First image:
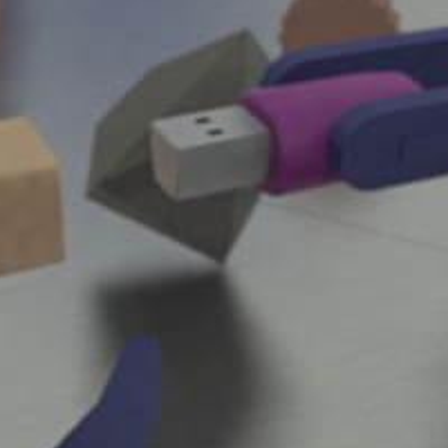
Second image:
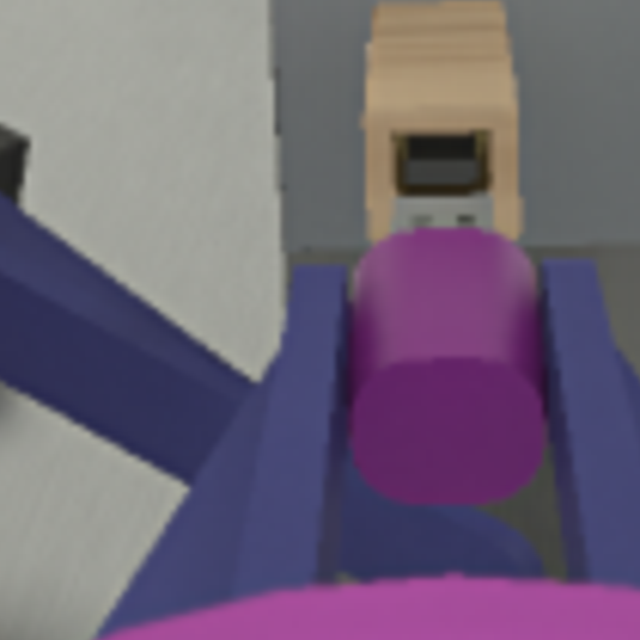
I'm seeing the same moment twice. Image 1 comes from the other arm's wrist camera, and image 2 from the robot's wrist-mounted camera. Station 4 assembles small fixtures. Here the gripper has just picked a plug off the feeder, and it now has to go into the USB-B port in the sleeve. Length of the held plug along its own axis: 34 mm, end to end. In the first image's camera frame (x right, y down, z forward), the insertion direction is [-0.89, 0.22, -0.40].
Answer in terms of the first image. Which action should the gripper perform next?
It's lined up and straight, so guide it straight in.
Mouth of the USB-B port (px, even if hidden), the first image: (43, 187)
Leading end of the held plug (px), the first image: (163, 163)
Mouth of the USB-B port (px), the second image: (442, 175)
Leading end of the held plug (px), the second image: (443, 237)
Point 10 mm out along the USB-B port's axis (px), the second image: (443, 216)
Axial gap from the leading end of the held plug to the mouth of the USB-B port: 0.0146 m
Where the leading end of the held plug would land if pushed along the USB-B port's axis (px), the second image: (442, 175)
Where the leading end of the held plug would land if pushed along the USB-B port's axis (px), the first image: (43, 187)
